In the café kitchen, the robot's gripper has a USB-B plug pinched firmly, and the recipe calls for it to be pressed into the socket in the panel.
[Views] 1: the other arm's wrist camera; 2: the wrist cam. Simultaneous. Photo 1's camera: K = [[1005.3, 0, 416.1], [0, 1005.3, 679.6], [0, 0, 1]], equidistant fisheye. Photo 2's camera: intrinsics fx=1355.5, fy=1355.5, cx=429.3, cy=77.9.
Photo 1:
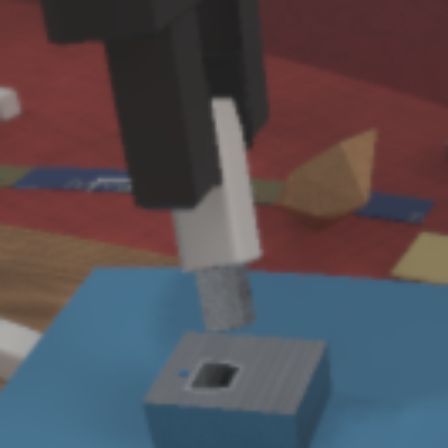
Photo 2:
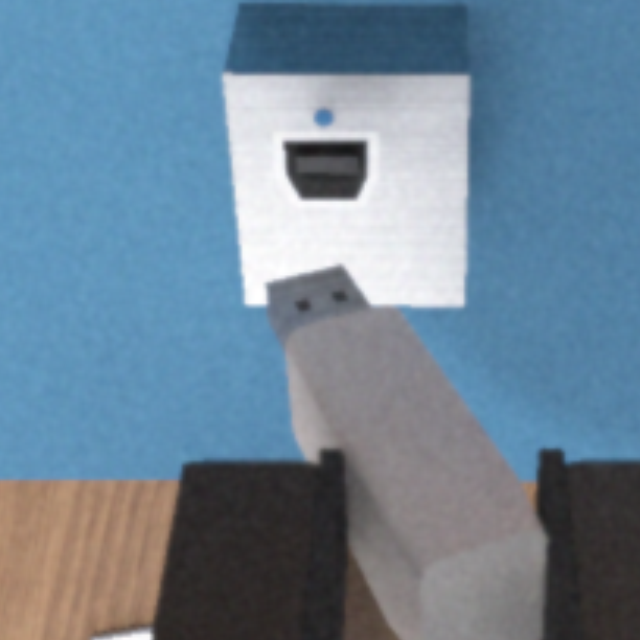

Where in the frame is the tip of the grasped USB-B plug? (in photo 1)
(232, 327)
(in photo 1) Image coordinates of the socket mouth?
(215, 376)
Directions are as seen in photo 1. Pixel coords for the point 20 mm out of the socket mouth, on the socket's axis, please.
(200, 291)
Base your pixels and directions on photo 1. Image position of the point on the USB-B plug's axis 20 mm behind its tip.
(215, 223)
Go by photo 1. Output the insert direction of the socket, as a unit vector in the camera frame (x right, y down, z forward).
[0.01, 0.59, 0.81]
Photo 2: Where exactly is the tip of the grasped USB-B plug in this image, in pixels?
(305, 303)
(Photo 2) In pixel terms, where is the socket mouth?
(326, 169)
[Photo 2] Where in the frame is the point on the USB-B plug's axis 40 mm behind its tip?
(471, 581)
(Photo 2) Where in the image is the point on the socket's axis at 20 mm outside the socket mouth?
(311, 307)
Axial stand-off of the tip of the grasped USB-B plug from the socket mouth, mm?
13.3 mm
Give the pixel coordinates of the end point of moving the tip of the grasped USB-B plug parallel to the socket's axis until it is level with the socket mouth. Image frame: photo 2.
(316, 214)
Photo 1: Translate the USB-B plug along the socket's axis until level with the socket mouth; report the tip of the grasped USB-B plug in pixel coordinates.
(241, 382)
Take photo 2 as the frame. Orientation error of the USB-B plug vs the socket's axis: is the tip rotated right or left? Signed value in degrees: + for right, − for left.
-21
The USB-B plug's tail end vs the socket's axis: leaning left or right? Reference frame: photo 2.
Right
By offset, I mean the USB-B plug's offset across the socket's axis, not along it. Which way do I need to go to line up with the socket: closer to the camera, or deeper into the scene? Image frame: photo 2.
Closer to the camera.
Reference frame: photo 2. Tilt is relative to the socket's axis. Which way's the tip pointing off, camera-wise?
Away from the camera.
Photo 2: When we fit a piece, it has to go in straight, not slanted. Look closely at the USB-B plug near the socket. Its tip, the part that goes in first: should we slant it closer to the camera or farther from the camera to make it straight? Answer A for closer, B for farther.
A
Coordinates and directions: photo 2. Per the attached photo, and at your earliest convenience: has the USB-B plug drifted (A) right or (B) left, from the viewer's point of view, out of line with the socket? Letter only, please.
B
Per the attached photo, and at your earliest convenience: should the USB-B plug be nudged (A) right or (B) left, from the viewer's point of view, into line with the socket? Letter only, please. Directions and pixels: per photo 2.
A
